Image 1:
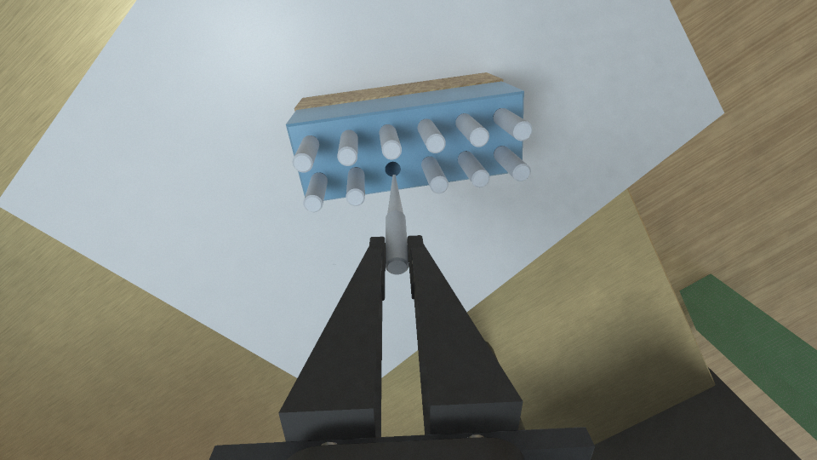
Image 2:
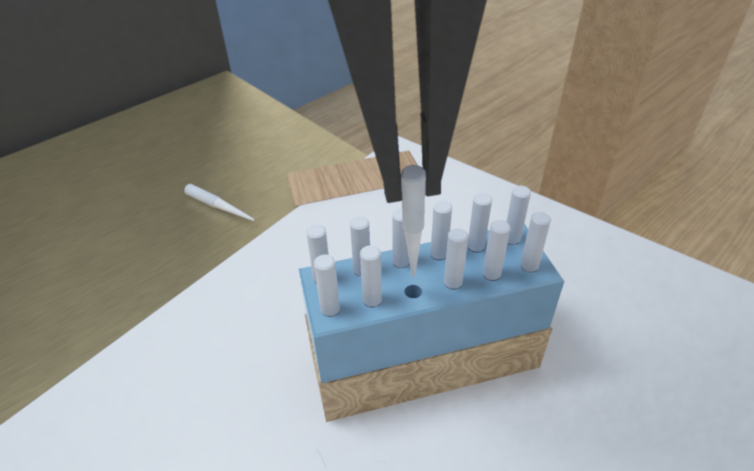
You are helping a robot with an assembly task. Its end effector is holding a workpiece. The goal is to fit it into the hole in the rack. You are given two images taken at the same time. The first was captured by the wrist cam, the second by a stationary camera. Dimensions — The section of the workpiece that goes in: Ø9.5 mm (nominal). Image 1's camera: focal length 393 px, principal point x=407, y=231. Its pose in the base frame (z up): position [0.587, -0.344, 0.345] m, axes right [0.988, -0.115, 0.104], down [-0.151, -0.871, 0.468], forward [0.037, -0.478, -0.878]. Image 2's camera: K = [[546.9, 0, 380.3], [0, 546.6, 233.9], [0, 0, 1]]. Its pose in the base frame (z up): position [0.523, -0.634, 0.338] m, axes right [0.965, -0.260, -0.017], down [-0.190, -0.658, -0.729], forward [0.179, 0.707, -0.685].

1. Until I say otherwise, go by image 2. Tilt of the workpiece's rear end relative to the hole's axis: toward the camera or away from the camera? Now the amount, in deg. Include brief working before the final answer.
If it were straight, the workpiece would be seen about 42° from end-on
It's seen about 32° from end-on
Its rear end leans 42 - 32 = 10° toward the camera, so its leading end points away from the camera
So: toward, 10°

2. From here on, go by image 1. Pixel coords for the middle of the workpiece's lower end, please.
x=394, y=175

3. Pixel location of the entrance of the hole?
x=392, y=169

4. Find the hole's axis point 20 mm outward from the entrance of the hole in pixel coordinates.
x=395, y=179

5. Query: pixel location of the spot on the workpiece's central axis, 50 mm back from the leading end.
x=395, y=221

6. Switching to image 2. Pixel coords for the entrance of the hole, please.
x=413, y=291

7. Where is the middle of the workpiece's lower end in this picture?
x=413, y=275

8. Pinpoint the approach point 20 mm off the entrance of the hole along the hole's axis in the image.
x=414, y=268

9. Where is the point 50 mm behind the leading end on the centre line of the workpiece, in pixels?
x=413, y=222

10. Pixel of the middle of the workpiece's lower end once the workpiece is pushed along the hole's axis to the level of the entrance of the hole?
x=413, y=291

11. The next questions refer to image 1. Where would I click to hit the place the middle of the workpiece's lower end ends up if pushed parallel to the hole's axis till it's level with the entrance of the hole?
x=392, y=168
